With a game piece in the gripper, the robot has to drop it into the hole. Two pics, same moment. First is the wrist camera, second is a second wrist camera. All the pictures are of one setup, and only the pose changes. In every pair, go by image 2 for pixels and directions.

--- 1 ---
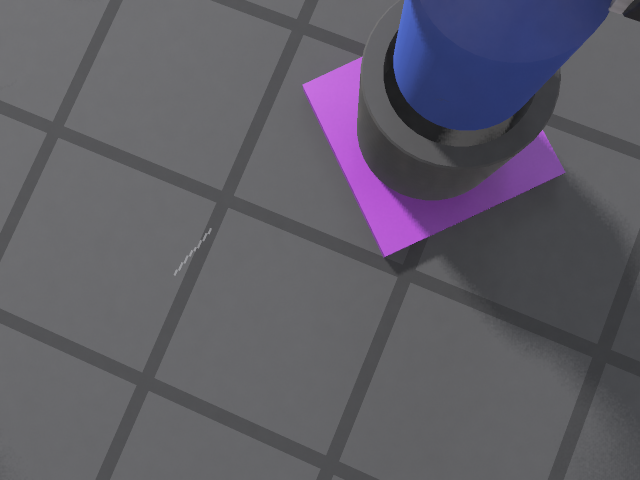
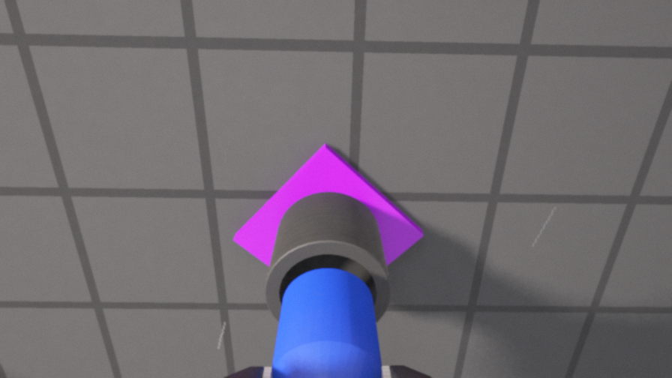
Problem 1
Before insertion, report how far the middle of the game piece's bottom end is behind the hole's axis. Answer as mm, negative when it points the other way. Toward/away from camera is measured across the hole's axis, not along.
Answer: 0
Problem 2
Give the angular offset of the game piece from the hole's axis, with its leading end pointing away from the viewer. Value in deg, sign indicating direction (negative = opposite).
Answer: 0
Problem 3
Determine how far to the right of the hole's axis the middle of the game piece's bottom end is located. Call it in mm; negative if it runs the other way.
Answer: 0
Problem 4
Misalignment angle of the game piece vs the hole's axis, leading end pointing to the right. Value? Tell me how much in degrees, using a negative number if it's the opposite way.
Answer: 0
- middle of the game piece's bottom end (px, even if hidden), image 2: (327, 304)
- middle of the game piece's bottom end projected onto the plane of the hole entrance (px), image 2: (328, 295)

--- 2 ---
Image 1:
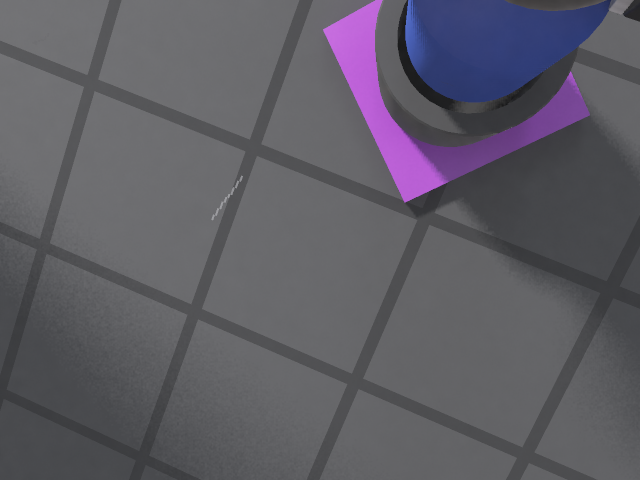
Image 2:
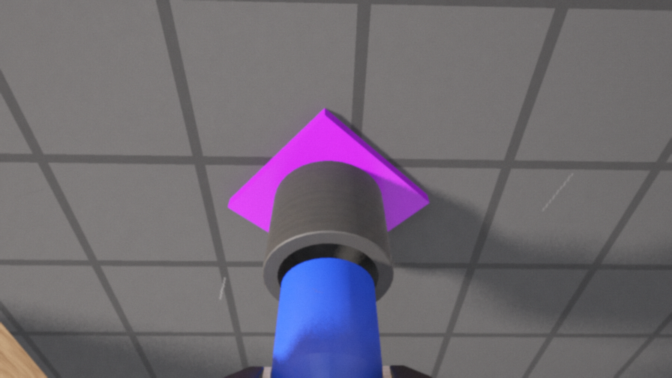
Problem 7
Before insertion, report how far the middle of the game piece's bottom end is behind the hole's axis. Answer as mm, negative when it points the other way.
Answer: 0
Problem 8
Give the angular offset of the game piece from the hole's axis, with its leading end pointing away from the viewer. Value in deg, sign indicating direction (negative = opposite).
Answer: 0
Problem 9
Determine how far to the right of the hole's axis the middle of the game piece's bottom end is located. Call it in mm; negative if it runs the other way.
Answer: 0
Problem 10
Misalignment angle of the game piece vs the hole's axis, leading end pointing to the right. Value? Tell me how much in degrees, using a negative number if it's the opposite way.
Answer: 0
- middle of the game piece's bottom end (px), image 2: (327, 287)
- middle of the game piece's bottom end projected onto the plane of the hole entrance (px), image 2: (327, 278)

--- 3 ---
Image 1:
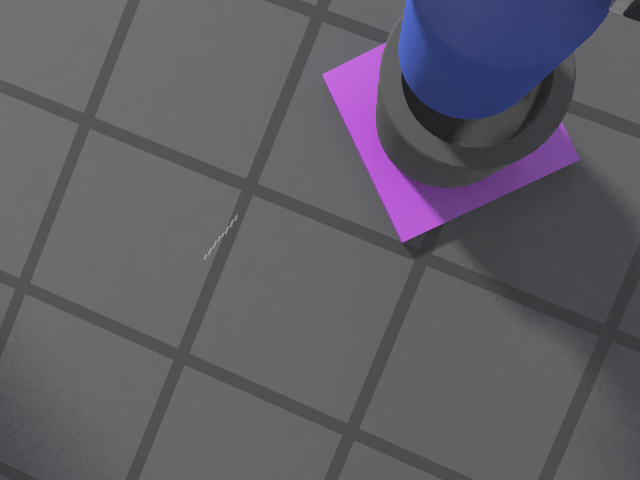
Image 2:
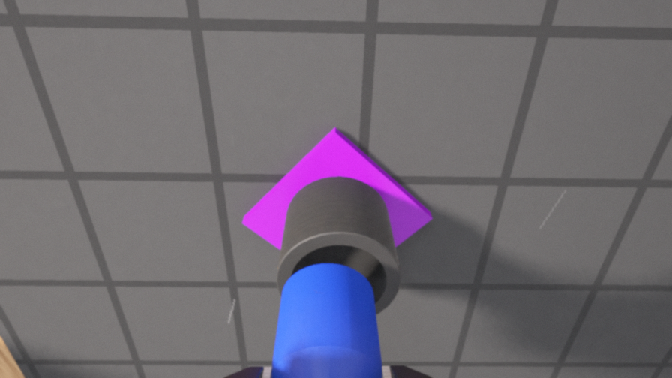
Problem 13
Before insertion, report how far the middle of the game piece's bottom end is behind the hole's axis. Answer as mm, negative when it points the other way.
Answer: -1
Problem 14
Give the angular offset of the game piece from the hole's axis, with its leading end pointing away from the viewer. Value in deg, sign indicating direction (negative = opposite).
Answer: 0
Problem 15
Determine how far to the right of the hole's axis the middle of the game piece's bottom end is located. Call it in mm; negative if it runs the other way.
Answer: -3
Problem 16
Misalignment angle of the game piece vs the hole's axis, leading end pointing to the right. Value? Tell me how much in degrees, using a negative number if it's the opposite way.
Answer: 0
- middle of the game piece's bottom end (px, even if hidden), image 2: (327, 297)
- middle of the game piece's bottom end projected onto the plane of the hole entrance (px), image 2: (328, 279)

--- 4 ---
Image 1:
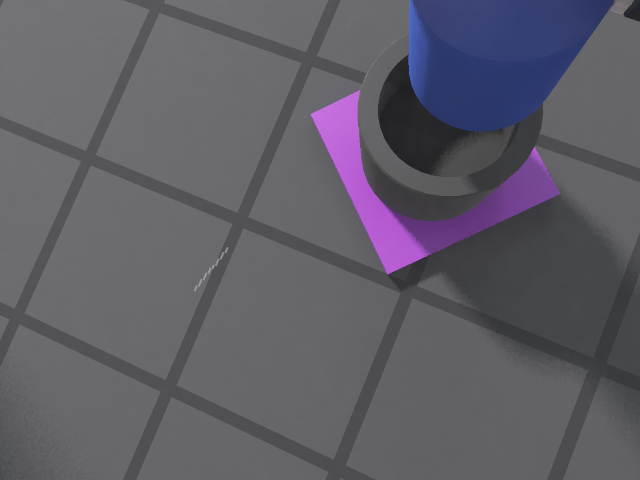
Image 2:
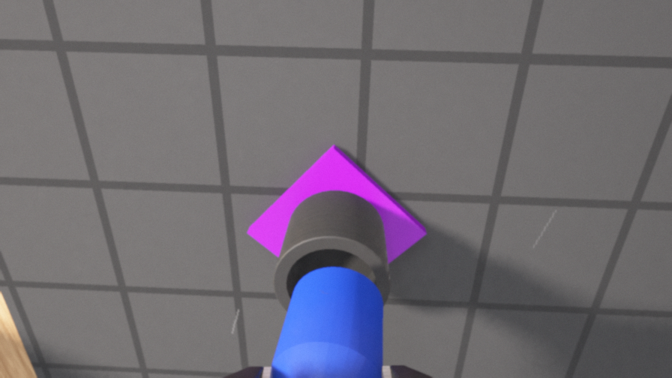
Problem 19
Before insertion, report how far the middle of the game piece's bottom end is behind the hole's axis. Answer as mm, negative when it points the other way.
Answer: -5
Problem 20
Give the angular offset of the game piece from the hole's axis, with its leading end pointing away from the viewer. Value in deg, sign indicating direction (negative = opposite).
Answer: -1
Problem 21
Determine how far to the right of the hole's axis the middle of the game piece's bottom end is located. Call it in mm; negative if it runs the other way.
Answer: +2
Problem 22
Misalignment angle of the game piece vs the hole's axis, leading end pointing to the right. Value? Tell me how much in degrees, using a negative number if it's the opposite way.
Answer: +3
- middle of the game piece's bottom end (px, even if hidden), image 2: (337, 302)
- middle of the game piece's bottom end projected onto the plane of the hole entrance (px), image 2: (339, 275)

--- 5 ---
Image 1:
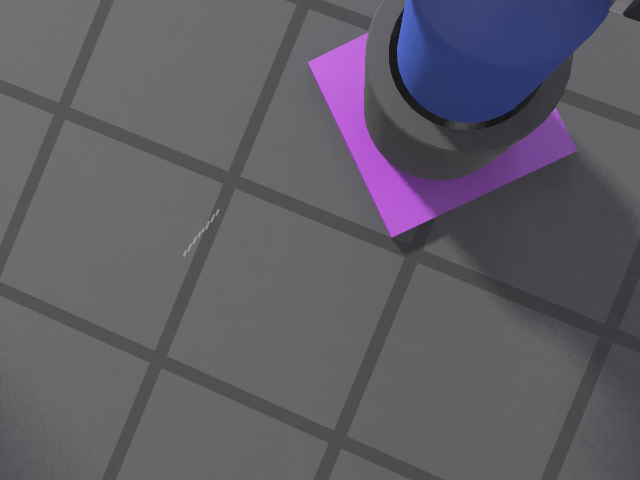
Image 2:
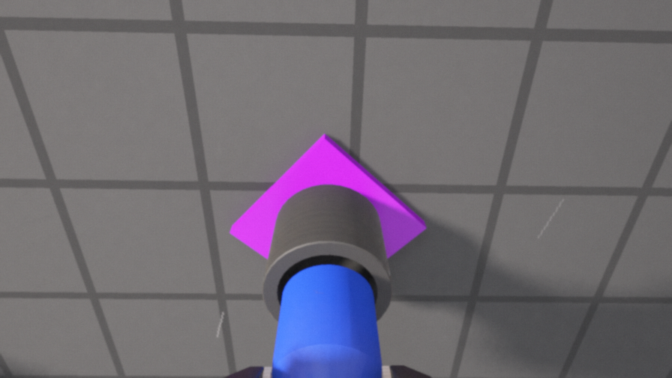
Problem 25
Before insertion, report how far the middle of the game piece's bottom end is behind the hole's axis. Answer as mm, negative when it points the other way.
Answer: +1
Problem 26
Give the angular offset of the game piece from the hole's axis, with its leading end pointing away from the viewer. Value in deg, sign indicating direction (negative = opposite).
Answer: 0
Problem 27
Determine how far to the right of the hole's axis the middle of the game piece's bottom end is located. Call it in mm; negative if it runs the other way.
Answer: 0
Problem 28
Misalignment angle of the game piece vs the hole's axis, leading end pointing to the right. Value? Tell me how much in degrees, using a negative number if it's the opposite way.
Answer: 0
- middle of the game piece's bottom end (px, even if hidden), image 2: (328, 299)
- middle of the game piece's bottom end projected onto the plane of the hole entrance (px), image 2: (328, 296)
